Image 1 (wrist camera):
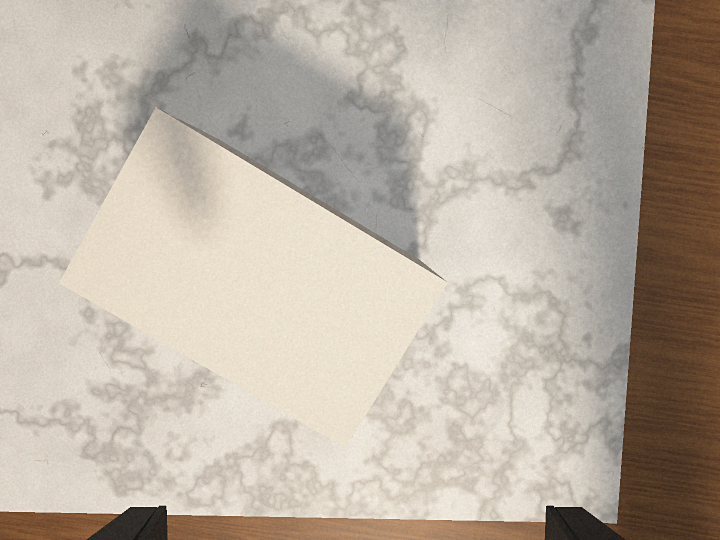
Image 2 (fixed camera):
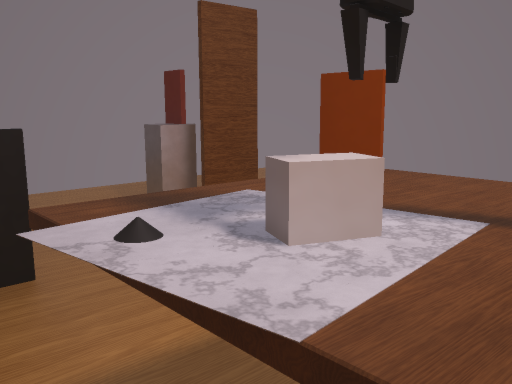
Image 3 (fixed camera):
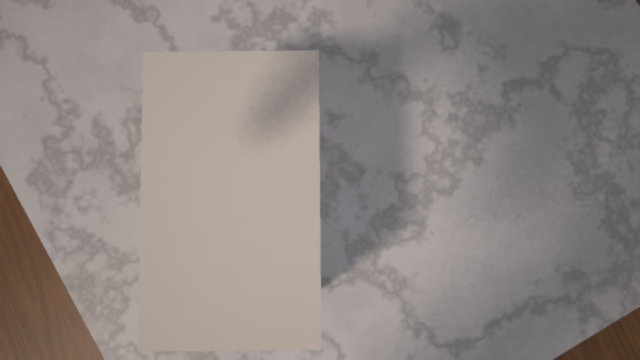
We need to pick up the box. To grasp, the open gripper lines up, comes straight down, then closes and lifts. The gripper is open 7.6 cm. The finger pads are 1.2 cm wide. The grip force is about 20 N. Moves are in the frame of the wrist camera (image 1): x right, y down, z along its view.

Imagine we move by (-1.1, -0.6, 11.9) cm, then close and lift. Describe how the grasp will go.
It slips out as the fingers close.

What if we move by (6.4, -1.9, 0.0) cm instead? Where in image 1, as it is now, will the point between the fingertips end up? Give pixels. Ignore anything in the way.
(672, 438)

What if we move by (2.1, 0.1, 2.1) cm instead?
(445, 498)

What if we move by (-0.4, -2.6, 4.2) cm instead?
(342, 368)

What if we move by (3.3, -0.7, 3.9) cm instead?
(480, 442)
